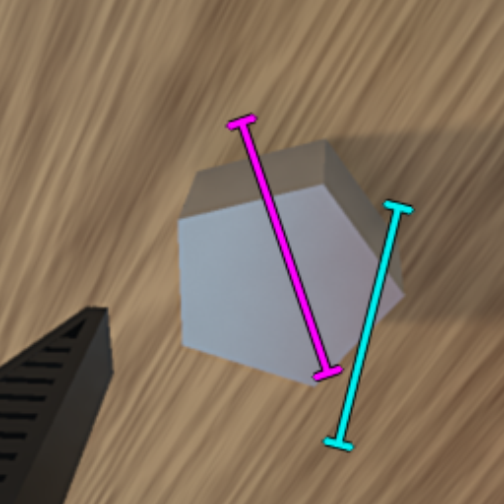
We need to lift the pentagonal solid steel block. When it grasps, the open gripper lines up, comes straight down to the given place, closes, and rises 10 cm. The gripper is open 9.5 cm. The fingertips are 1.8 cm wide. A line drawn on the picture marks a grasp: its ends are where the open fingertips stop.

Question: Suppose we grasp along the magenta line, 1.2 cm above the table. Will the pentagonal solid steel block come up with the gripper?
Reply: Yes.
